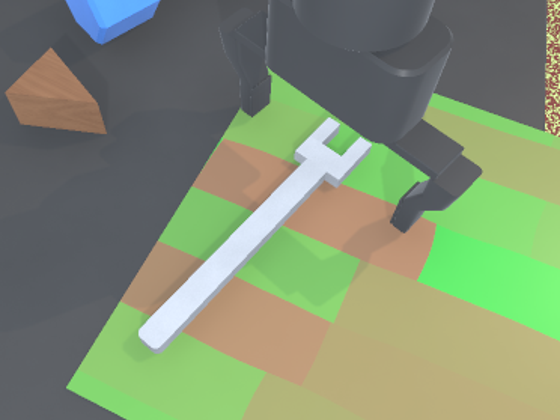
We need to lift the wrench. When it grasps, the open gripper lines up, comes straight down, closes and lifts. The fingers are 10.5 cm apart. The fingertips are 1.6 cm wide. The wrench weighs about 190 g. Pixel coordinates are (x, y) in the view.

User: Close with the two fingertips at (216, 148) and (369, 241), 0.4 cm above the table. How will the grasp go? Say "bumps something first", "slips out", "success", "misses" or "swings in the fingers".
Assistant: success
